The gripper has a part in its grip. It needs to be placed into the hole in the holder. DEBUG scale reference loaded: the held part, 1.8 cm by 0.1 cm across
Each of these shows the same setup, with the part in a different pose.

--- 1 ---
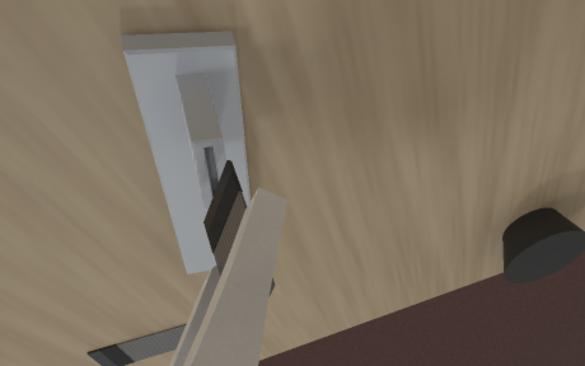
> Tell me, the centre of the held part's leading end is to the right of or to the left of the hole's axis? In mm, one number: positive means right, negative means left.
-0.1
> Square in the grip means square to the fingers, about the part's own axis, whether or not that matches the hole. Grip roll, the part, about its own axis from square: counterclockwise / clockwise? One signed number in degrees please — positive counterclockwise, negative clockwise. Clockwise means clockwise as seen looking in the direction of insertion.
0
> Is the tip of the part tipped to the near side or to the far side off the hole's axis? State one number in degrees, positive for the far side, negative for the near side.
10
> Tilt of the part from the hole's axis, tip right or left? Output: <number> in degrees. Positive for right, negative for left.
-2
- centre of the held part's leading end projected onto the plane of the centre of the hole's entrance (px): (213, 176)

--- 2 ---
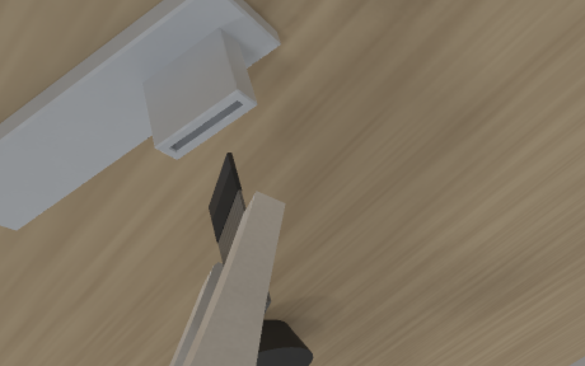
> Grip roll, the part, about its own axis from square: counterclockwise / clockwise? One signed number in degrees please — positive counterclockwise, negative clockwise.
6
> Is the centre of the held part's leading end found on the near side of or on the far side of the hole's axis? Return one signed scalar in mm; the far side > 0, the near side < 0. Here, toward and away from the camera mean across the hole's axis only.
5.6
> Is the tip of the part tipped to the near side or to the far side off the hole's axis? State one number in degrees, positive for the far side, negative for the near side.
0
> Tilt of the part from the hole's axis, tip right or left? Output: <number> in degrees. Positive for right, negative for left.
0
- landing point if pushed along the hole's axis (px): (210, 144)

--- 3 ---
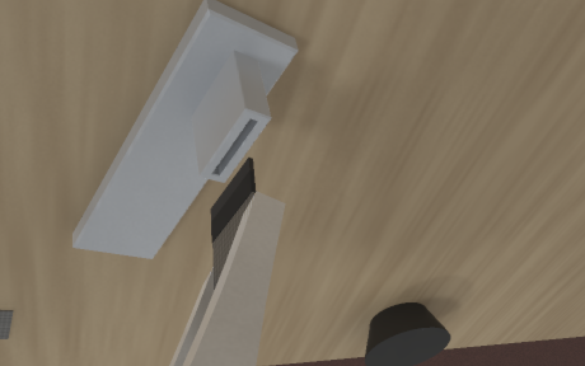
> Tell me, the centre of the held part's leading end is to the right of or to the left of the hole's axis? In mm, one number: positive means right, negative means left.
-2.0
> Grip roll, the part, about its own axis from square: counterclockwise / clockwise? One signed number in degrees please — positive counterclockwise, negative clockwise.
-7
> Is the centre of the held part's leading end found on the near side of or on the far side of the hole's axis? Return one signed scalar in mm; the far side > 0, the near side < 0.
0.8
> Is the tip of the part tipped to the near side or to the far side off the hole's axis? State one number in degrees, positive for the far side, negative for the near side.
3
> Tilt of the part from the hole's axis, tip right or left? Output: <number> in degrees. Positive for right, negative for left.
4
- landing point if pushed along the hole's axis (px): (225, 152)

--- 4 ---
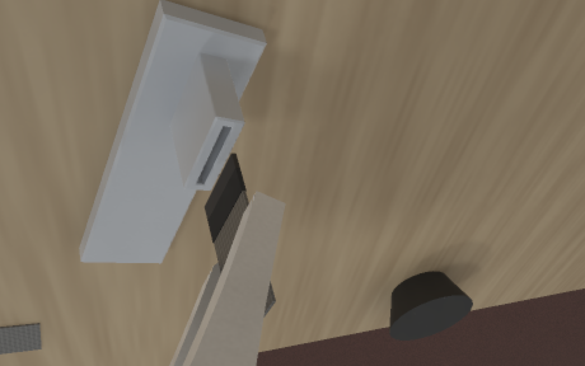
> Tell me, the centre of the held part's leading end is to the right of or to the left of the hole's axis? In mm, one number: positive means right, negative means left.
0.0
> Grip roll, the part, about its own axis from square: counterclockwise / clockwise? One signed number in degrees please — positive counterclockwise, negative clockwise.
0
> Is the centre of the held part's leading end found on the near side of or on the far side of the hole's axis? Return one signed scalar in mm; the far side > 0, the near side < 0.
0.0
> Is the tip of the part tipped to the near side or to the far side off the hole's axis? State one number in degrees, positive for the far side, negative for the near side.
0
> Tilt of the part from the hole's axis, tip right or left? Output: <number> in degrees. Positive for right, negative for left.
0
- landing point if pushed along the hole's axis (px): (213, 157)

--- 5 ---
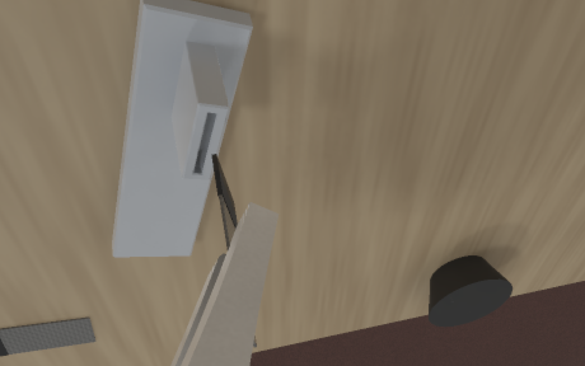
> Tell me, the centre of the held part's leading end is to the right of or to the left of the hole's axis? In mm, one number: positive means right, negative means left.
2.3
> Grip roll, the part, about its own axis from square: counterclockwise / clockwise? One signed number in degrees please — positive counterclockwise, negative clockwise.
30
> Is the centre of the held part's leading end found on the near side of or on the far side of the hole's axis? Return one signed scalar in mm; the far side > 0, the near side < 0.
0.7
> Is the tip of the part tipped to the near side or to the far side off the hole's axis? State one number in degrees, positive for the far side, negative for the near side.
-5
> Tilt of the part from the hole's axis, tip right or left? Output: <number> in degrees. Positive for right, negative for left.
2
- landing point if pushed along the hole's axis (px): (216, 146)

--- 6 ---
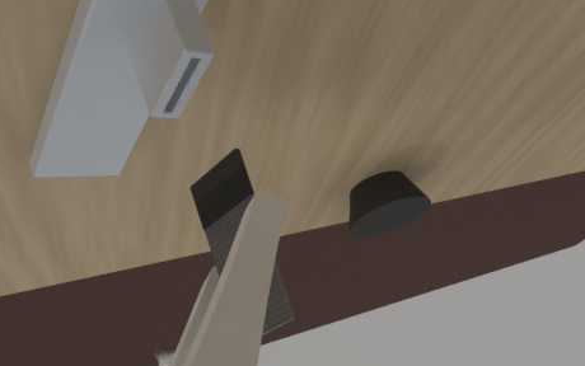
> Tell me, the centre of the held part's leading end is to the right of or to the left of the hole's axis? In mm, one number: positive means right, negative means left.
0.4
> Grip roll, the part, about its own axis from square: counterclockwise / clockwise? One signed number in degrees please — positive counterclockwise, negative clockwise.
-7
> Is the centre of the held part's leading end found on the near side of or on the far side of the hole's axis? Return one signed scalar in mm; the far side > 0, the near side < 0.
0.0
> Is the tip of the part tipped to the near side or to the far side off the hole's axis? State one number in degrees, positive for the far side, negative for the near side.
-5
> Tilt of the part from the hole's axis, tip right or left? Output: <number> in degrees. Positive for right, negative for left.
2
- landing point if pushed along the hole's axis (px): (183, 86)
